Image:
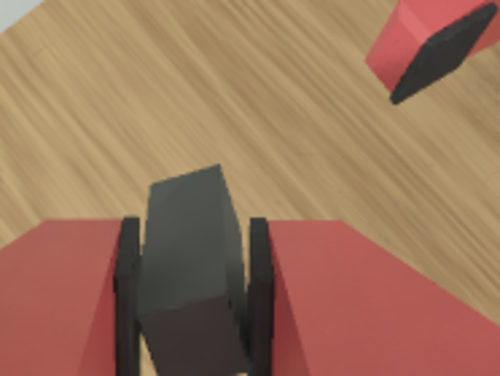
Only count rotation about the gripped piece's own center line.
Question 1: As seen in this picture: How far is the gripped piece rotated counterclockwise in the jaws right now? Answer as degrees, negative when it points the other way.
18

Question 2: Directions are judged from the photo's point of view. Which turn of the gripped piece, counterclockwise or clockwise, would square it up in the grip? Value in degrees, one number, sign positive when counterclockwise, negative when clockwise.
-18

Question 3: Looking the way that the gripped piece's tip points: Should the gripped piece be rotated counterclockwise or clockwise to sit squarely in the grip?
Clockwise

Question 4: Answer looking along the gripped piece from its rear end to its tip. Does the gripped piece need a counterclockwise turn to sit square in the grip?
No
